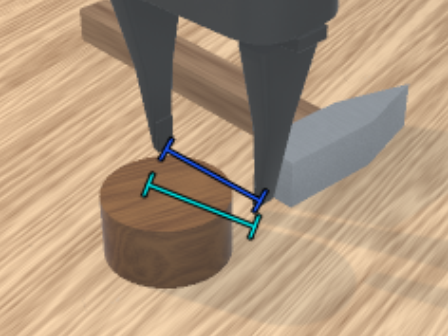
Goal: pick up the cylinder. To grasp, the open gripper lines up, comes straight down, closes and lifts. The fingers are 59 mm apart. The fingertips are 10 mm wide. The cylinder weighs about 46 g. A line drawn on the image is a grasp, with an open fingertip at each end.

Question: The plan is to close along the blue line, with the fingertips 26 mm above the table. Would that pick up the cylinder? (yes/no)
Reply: no
